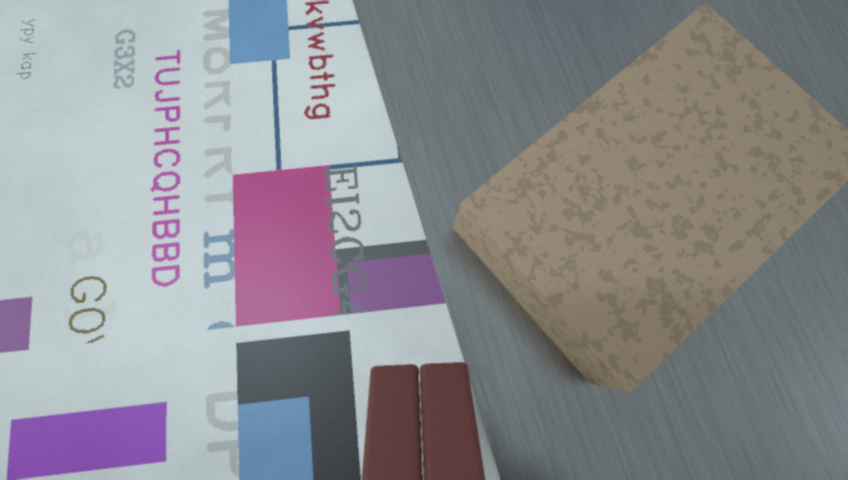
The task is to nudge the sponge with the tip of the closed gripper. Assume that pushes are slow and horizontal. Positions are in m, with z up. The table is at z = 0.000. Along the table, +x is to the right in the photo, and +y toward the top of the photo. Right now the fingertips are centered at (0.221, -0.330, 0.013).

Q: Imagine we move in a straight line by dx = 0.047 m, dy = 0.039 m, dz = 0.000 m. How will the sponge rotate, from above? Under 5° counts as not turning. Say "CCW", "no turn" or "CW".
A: no turn

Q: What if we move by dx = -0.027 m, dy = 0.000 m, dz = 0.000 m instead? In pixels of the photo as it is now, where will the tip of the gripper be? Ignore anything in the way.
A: (317, 392)
